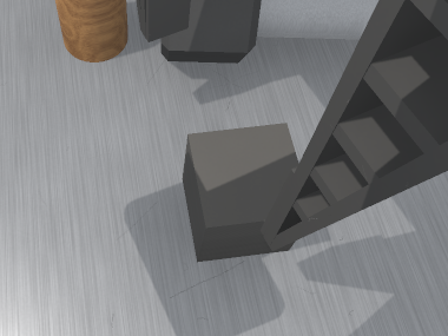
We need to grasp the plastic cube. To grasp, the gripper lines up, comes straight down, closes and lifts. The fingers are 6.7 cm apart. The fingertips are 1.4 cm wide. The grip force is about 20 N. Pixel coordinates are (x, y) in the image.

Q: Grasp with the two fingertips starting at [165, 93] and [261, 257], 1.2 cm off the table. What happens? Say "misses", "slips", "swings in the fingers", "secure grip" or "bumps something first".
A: secure grip
